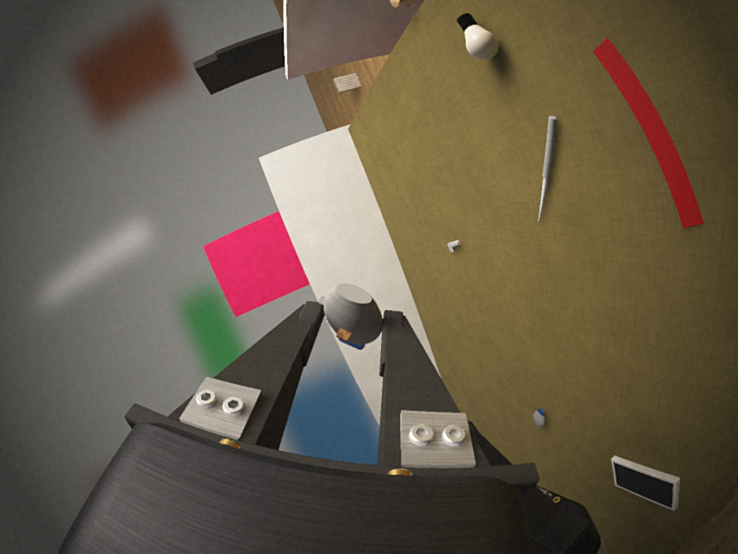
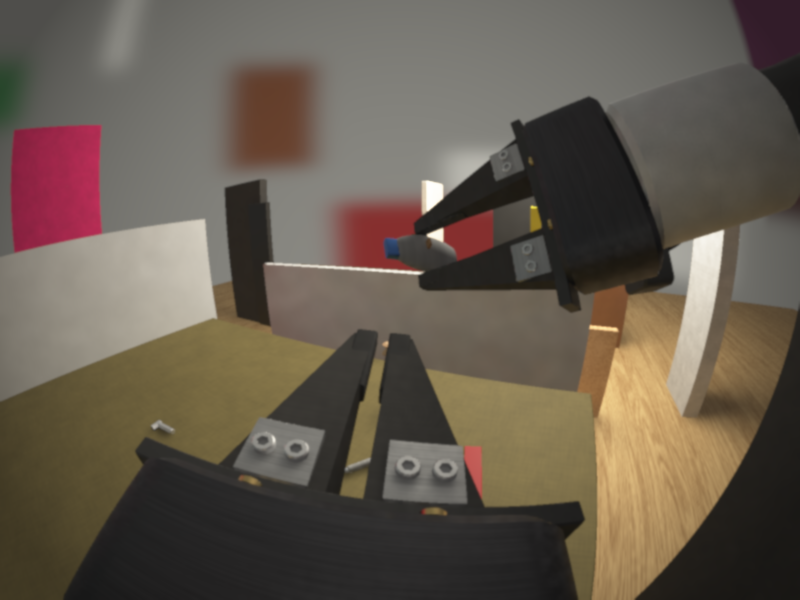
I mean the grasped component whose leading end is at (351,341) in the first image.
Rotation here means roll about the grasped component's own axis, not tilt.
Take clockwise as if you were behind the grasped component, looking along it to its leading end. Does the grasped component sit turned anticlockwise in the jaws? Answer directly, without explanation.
no
